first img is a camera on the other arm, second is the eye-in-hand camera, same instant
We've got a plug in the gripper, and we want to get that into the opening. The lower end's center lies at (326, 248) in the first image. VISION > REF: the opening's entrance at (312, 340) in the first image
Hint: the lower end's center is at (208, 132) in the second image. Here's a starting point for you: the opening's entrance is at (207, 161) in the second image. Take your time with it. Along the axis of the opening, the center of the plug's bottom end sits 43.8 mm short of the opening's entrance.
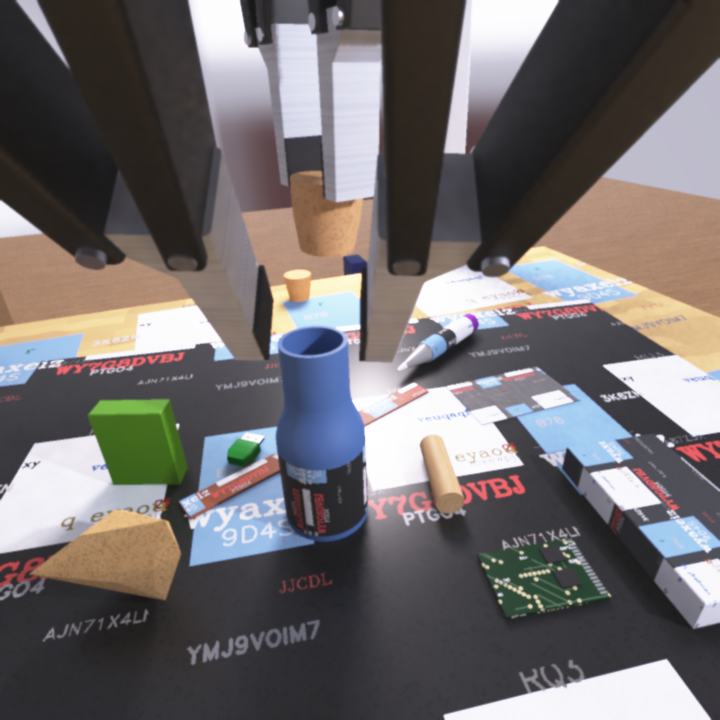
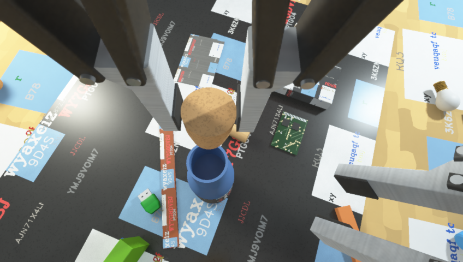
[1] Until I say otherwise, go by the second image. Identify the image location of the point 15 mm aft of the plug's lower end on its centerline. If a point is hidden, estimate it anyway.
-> (209, 122)
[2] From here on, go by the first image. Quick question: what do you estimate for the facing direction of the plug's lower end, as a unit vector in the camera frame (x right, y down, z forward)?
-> [-0.04, 0.86, 0.51]
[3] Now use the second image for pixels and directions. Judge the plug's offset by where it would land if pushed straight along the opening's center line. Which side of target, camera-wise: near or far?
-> Far.
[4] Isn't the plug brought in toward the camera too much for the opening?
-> No
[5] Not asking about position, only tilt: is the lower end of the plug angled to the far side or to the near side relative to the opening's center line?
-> Near side
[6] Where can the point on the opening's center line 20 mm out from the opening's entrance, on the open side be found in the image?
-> (205, 155)
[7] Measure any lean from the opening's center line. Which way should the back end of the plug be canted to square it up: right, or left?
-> It should be canted left.
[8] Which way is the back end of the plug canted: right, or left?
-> It's canted right.
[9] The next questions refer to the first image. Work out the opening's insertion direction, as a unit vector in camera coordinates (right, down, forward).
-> [0.03, 0.87, 0.49]
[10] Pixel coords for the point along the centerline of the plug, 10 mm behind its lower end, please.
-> (327, 225)
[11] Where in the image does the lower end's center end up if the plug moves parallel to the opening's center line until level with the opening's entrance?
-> (332, 338)
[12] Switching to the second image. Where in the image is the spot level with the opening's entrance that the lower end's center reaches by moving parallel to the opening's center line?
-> (212, 151)
